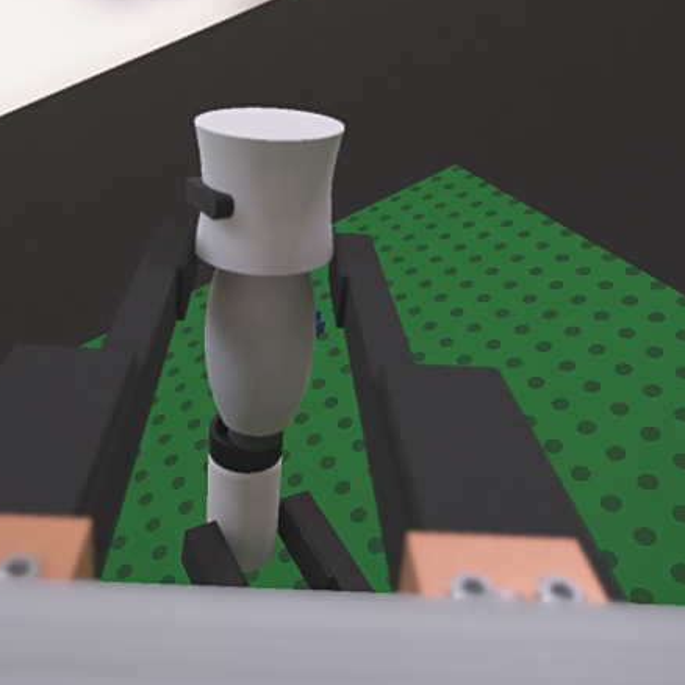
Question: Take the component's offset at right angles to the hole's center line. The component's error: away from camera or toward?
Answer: Toward the camera.
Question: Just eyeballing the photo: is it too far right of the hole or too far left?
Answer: It's too far right.
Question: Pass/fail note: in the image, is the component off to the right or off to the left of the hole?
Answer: Off to the right
